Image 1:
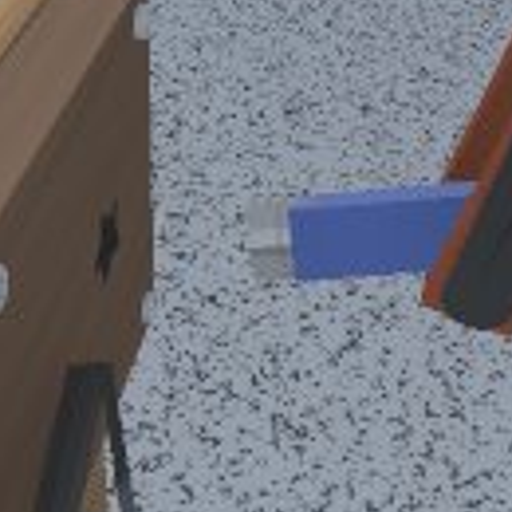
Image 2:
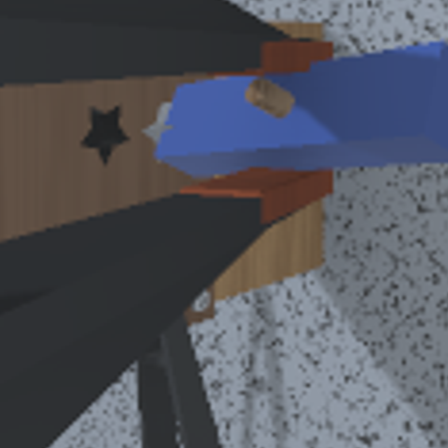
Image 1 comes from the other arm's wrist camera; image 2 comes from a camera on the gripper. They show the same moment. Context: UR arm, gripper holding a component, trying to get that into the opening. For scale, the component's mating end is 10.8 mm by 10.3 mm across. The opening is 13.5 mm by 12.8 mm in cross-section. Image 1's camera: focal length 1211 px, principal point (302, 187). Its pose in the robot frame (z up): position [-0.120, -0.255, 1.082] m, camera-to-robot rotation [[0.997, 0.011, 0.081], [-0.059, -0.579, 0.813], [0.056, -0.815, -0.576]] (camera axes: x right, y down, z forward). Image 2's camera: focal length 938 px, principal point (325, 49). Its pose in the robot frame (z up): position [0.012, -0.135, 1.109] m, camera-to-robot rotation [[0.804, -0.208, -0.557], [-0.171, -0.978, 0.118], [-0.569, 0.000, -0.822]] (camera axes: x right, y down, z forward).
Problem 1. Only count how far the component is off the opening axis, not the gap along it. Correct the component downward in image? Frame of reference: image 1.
Yes

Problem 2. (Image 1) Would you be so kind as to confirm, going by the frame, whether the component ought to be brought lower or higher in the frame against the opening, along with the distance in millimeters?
Lower, 2.9 mm

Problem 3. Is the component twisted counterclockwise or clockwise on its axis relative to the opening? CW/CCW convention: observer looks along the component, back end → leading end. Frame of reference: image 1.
Clockwise

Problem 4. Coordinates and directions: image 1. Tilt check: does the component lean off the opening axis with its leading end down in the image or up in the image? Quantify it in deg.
Down, 12 deg
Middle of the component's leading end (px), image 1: (251, 241)
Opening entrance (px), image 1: (107, 242)
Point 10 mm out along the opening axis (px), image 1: (178, 252)
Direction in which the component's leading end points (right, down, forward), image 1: [-0.99, 0.09, 0.08]
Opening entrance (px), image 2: (105, 132)
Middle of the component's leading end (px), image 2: (166, 133)
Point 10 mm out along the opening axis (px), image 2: (140, 135)
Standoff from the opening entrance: 19.9 mm
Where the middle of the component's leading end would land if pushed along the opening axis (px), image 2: (94, 128)
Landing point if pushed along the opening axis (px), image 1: (109, 221)
